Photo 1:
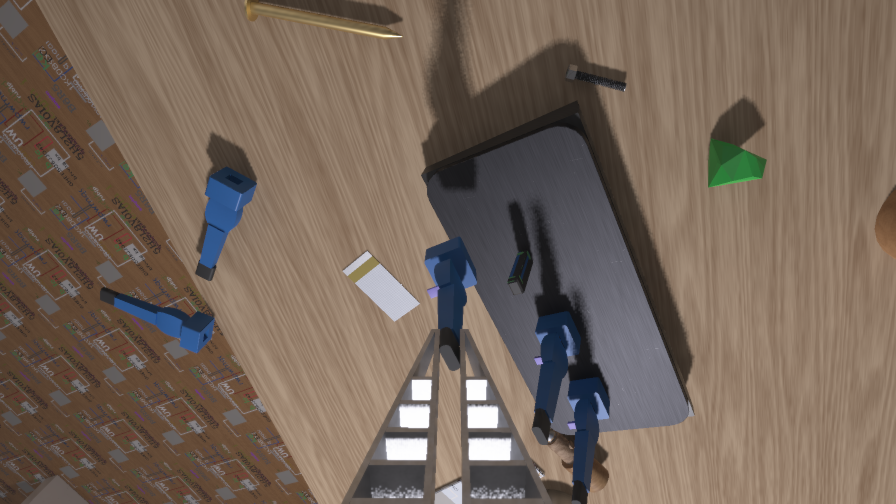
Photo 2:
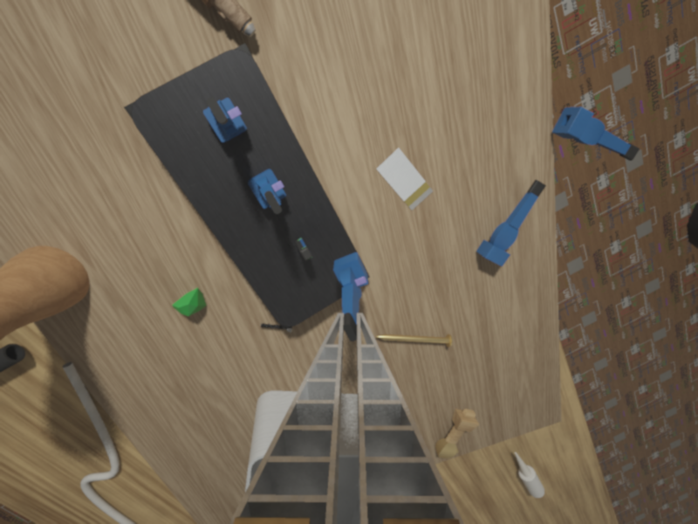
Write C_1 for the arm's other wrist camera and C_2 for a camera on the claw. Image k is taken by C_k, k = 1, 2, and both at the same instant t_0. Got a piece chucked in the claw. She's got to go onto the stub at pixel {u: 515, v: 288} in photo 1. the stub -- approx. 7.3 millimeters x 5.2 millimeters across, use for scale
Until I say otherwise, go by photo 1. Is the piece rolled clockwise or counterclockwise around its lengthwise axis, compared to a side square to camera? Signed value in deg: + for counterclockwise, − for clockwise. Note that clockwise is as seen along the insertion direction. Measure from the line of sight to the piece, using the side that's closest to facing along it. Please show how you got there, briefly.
Across its leading end, its midline runs from x=433, y=267 to x=468, y=253
Square to the camera, that would run from x=432, y=260 to x=470, y=260
So it's rolled about 24° counterclockwise
=> +24
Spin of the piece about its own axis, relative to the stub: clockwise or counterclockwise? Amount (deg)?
Clockwise, 3°
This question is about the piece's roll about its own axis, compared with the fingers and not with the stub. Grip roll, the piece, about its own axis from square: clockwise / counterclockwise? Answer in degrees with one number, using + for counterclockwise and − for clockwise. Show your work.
Across its leading end, its midline runs from x=433, y=267 to x=468, y=253
Square in the fingers, that would run from x=432, y=260 to x=470, y=260
So it's rolled about 23° counterclockwise
=> +23
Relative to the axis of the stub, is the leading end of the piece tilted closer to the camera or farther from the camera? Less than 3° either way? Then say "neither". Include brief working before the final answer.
Leading end at x=451, y=260
50 mm back along its center line: x=450, y=323
If it were straight, that would be at x=410, y=332
The difference has a component of 19.9 px closer to the camera
At about 2.08 px/mm, that's 19.9 / 2.08 = 9.6 mm
Its rear end leans asin(9.6 / 50) = 11° that way, so its leading end points farther from the camera
=> Farther
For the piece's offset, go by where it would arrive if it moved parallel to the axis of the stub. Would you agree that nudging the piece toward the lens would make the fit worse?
Yes
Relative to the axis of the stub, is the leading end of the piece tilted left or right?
Left
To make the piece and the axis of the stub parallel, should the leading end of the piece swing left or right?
Right
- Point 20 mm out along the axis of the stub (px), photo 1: x=506, y=316
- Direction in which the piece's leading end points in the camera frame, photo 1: [0.01, -0.43, 0.90]
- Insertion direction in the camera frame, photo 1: [0.29, -0.50, 0.81]
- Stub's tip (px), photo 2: x=306, y=254
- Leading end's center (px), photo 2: x=351, y=268
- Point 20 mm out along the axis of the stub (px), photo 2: x=311, y=264
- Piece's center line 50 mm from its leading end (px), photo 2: x=350, y=310
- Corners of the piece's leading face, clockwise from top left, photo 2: x=333, y=260, x=357, y=251, x=368, y=275, x=345, y=283
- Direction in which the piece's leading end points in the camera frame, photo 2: [0.01, -0.43, 0.90]
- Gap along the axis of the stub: 2.7 mm
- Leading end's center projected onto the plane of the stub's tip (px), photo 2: x=349, y=266
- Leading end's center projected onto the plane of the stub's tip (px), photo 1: x=452, y=257
